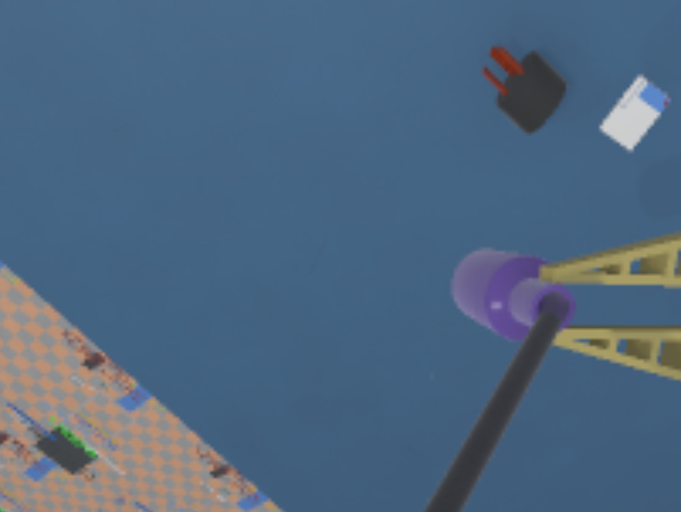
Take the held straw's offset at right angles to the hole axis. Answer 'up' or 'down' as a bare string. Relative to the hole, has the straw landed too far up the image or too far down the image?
down
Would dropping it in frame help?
No
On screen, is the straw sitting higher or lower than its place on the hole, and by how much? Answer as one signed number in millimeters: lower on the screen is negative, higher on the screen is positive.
-3.1 mm
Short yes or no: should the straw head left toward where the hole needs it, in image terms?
No
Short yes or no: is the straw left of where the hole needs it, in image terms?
Yes
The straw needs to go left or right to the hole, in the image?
Right
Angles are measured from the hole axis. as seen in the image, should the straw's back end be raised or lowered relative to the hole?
it should be raised.
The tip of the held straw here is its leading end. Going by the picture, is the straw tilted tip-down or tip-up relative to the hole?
tip-up
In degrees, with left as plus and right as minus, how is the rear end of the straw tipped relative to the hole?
+24°
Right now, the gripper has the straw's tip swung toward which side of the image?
Right
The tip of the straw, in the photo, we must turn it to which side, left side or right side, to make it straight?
left
